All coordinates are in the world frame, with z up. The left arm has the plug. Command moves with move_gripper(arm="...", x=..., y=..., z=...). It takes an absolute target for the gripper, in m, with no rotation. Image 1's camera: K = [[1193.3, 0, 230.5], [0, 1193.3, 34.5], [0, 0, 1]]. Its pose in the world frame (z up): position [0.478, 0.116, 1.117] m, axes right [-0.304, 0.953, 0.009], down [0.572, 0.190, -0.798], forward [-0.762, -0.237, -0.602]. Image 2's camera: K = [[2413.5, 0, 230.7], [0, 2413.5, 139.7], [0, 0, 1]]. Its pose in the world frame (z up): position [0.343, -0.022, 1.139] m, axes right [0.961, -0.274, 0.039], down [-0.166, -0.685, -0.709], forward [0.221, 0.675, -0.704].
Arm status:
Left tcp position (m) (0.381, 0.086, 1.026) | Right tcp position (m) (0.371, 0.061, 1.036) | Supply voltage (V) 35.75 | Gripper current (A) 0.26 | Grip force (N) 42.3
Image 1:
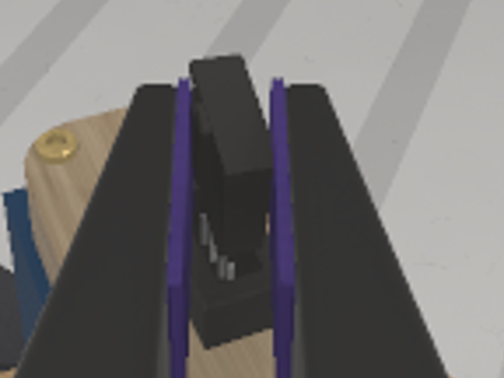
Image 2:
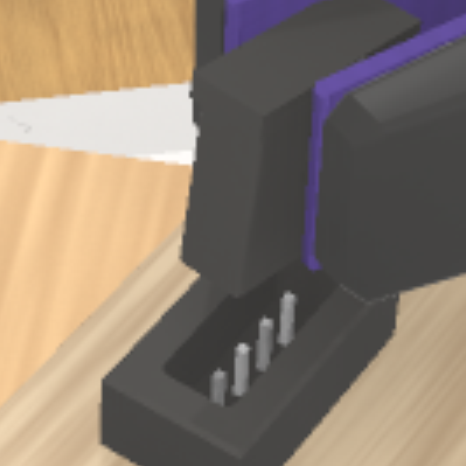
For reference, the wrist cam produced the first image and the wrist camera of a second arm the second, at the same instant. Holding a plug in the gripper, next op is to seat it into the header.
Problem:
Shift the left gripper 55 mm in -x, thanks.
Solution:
move_gripper(arm="left", x=0.326, y=0.086, z=1.026)
